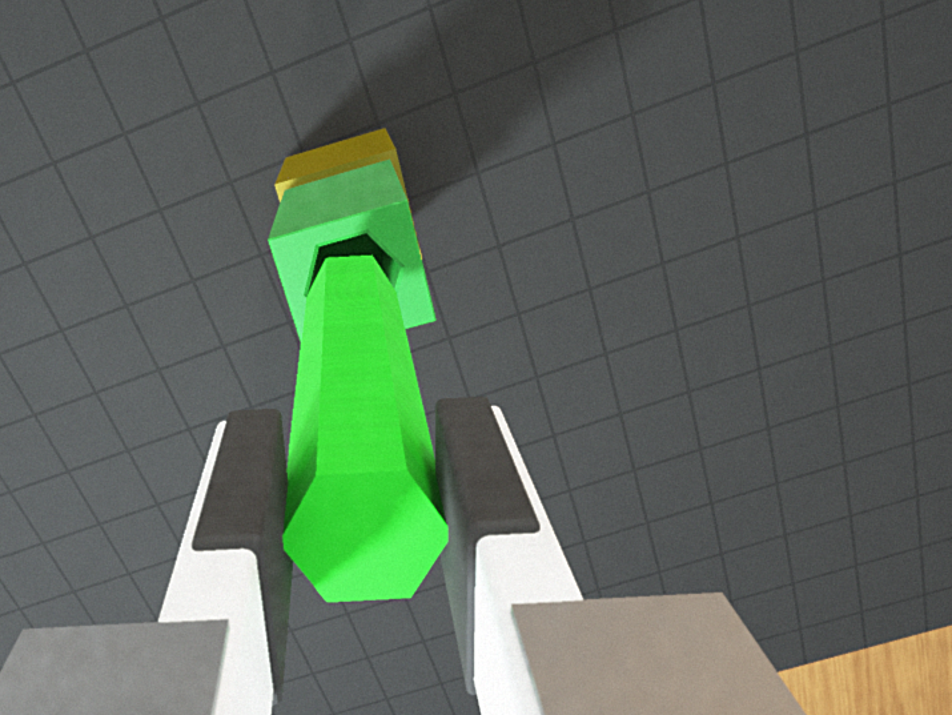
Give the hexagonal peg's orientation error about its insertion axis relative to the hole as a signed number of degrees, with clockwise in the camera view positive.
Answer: 12.3°

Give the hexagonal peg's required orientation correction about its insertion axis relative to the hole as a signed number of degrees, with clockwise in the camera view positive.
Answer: -12.3°

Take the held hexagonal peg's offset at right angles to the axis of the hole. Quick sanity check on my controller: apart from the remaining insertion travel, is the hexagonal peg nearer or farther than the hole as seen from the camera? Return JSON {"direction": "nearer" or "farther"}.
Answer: {"direction": "nearer"}

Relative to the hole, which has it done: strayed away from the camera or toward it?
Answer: toward

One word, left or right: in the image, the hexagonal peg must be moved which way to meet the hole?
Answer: right

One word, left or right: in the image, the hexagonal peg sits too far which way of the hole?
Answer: left
